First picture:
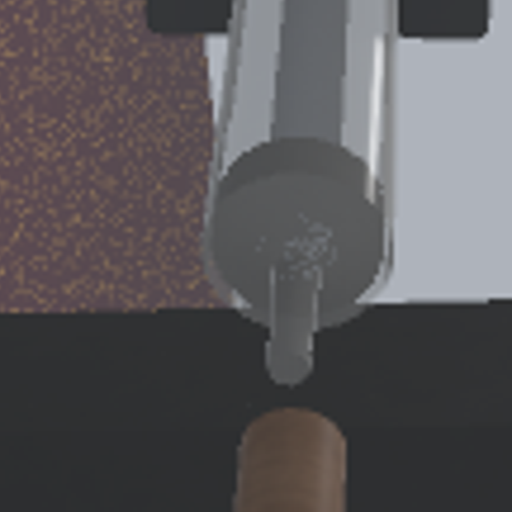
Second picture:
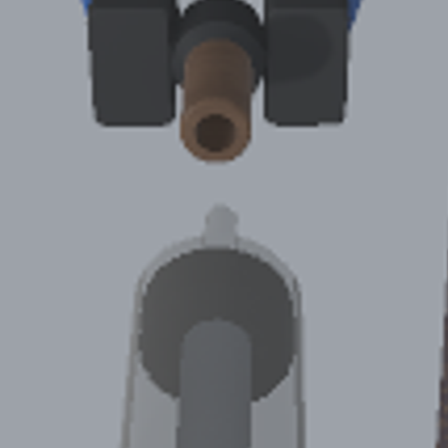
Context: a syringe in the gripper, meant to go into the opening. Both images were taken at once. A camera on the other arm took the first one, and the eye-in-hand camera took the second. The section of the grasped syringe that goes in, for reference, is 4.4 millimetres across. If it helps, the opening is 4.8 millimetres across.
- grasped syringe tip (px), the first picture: (288, 369)
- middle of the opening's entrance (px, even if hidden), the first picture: (293, 444)
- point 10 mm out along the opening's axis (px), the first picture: (299, 362)
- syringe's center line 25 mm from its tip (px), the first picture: (301, 197)
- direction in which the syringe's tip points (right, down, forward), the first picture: [-0.06, 0.73, -0.68]
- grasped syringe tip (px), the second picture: (221, 219)
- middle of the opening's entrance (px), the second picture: (215, 133)
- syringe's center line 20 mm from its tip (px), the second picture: (217, 330)
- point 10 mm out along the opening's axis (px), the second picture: (213, 181)
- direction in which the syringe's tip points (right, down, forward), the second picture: [0.02, -0.72, 0.69]
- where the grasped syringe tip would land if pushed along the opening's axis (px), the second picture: (223, 157)
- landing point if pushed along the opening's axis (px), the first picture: (281, 472)

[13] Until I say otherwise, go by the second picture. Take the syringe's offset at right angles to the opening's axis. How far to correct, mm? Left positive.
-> 1.0 mm

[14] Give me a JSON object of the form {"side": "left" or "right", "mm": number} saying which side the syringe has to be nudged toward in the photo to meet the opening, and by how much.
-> {"side": "left", "mm": 1.0}

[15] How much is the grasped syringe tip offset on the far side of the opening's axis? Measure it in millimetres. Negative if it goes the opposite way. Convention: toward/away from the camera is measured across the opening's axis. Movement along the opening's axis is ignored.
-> 3.0

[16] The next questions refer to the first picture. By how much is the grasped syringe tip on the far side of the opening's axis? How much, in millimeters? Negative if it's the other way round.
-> 3.1
